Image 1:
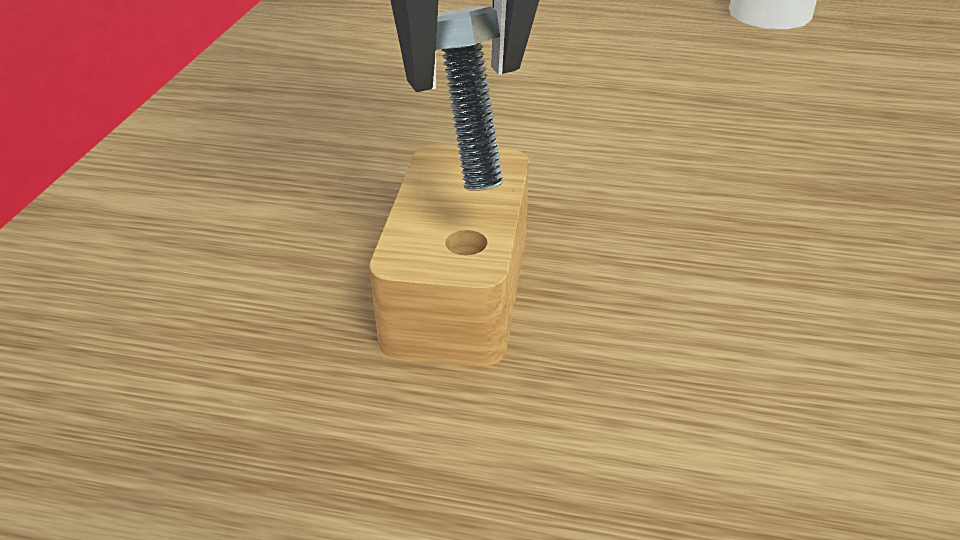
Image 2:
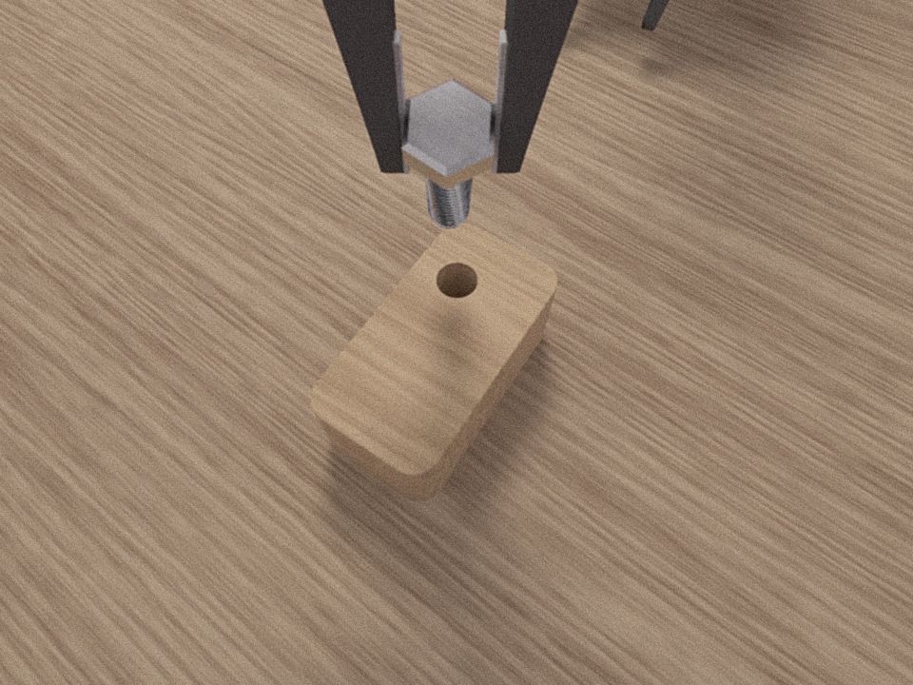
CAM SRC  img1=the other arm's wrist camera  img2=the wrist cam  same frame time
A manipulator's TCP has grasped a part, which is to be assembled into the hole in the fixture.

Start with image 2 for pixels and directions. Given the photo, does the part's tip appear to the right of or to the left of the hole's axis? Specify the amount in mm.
3 mm left
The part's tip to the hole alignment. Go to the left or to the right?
right
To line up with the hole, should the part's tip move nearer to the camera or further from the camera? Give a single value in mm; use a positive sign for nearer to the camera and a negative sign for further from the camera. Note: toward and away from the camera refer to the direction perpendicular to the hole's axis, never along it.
8
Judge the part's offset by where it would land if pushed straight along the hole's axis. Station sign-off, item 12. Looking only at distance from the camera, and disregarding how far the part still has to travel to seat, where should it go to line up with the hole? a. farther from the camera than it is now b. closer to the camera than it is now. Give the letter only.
b
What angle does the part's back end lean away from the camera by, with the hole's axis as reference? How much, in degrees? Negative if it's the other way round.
-19
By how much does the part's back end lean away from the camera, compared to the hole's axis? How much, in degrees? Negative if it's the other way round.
-19
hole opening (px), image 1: (466, 242)
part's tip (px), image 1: (483, 185)
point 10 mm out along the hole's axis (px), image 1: (465, 216)
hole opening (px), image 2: (457, 280)
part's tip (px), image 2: (448, 209)
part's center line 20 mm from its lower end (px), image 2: (448, 180)
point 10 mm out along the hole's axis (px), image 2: (457, 261)
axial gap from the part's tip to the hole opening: 25 mm
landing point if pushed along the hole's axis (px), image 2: (448, 259)
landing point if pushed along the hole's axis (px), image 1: (484, 253)
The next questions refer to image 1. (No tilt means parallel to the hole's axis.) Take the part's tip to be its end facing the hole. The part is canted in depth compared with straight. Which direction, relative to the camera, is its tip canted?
Toward the camera
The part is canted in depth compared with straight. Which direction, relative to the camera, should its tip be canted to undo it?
Away from the camera
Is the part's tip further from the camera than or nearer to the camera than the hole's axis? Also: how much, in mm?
6 mm nearer
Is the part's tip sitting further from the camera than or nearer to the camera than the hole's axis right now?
nearer
